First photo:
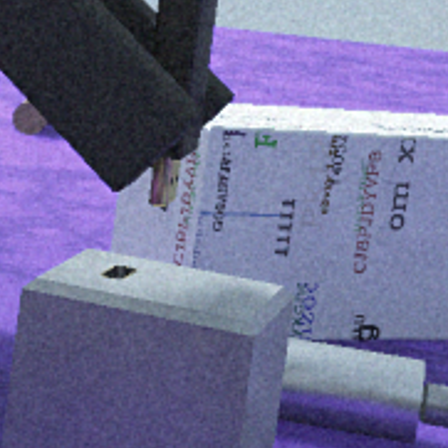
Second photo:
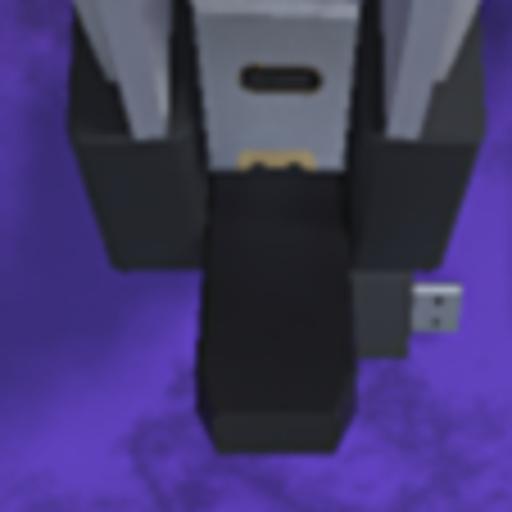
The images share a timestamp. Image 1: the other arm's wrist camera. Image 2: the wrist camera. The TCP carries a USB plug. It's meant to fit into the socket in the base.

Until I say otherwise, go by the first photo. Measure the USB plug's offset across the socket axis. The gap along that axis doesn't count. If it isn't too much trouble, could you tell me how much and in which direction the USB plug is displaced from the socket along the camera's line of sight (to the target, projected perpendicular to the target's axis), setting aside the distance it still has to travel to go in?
1.4 mm toward the camera
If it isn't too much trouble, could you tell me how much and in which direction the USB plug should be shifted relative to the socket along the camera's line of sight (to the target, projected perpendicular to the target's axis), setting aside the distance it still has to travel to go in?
1.4 mm away from the camera
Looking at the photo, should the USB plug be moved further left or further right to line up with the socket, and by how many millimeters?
Further left, 4.5 mm
